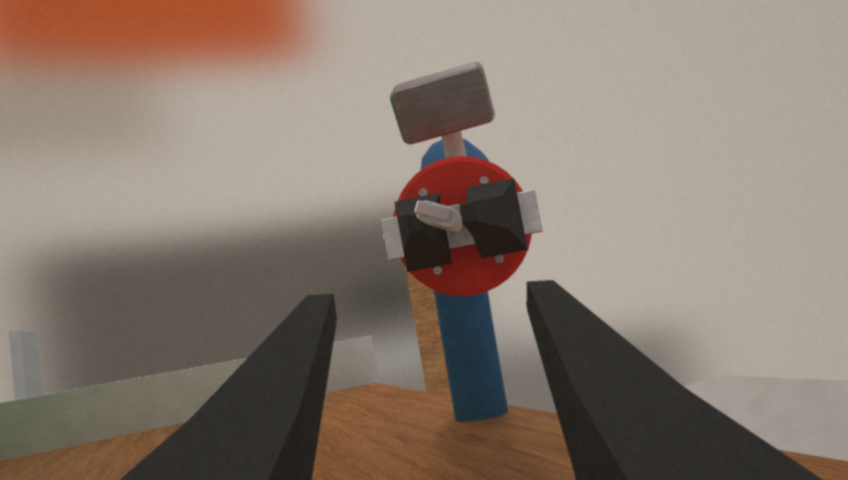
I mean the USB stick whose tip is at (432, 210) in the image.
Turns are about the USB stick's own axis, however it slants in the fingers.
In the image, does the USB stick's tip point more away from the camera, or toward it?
Toward

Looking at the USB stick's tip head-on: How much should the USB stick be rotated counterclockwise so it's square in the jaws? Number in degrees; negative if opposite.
26
